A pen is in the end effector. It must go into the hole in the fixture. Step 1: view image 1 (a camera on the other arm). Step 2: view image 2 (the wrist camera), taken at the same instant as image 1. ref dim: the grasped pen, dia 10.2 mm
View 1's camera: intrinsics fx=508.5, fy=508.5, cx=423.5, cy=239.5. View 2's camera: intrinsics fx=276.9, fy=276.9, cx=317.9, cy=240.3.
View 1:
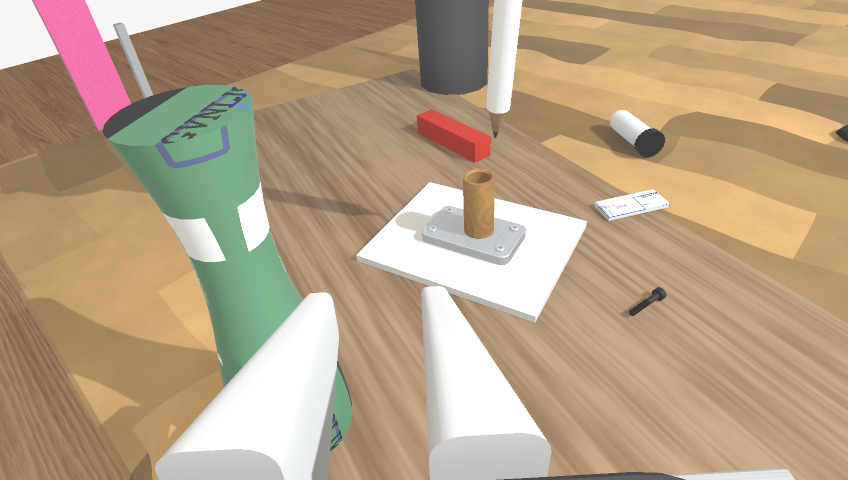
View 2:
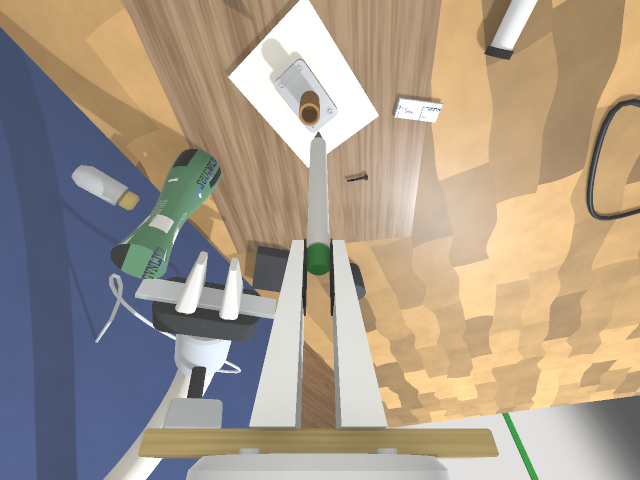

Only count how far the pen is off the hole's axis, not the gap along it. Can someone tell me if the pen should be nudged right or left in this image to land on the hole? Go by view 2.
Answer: It should be nudged left.
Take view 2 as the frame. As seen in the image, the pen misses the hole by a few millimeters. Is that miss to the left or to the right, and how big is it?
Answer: To the right, 6.3 mm
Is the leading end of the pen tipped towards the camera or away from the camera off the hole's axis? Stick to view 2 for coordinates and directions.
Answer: Towards
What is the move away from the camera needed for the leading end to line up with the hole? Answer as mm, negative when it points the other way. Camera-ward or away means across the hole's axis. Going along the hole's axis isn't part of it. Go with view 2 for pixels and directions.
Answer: -4.2
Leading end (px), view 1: (495, 137)
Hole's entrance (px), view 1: (478, 176)
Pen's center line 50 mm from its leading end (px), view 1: (505, 28)
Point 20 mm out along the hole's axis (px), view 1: (478, 138)
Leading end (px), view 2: (318, 131)
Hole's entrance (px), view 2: (309, 114)
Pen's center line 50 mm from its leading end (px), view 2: (318, 179)
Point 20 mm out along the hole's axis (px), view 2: (309, 124)
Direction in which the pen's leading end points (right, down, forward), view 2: [0.00, -0.77, 0.63]
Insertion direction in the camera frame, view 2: [-0.01, -0.67, 0.74]
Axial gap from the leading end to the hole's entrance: 21.1 mm
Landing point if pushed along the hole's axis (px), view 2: (318, 120)
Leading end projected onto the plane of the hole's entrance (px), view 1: (494, 177)
